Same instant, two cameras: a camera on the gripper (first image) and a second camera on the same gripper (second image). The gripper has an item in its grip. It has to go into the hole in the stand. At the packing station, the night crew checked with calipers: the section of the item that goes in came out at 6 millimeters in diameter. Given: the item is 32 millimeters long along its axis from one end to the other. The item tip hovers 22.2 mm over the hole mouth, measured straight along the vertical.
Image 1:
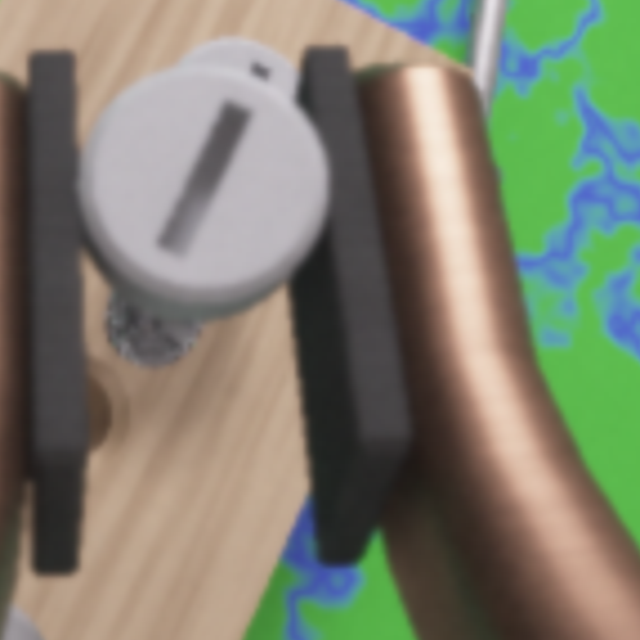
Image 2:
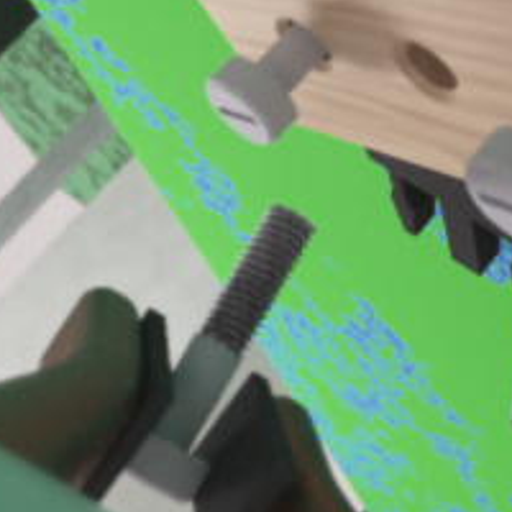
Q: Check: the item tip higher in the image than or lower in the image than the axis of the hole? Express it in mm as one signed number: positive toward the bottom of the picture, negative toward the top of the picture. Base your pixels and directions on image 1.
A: -2
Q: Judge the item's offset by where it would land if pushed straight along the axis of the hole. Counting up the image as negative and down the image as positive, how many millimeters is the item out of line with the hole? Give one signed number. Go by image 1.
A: -2 mm
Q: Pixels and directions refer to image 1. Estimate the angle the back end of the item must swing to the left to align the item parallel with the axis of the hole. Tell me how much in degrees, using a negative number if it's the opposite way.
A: -12
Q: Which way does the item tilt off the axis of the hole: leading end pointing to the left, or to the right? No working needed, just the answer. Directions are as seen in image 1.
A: right
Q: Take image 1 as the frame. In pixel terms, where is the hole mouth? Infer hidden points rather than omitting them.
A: (67, 411)
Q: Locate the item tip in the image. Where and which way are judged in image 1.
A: (151, 323)
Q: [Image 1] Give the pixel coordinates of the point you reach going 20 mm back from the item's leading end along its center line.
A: (181, 243)
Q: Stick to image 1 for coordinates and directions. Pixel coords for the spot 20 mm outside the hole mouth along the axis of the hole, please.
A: (143, 362)
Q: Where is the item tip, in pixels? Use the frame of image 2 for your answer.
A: (293, 216)
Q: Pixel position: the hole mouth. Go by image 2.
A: (426, 72)
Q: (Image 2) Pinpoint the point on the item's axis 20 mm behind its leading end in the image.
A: (199, 379)
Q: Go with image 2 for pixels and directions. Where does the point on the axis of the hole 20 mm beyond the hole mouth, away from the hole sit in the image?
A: (313, 199)
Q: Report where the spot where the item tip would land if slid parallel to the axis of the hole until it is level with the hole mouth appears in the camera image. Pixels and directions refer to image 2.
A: (418, 76)
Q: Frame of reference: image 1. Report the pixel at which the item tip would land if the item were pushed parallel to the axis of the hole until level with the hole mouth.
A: (66, 383)
